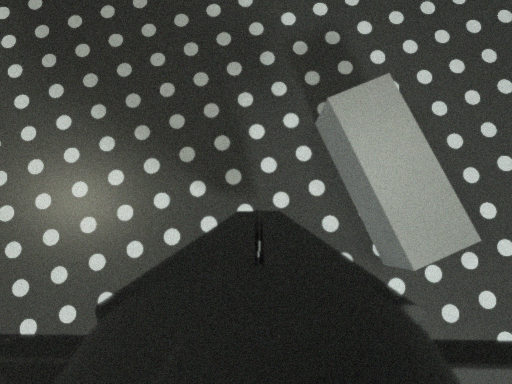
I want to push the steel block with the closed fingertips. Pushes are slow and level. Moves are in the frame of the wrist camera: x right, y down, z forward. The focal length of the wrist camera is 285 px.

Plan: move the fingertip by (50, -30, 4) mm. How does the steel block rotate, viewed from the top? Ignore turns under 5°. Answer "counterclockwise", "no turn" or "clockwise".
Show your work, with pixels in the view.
The push goes from (259, 227) to (377, 155).
In the view, it goes mostly right.
The center of mass is at (386, 173). Projected to the push's height, it's at (393, 170).
The push's line passes above the center of mass.
Pushing right, above the center of mass, turns it clockwise.
Answer: clockwise
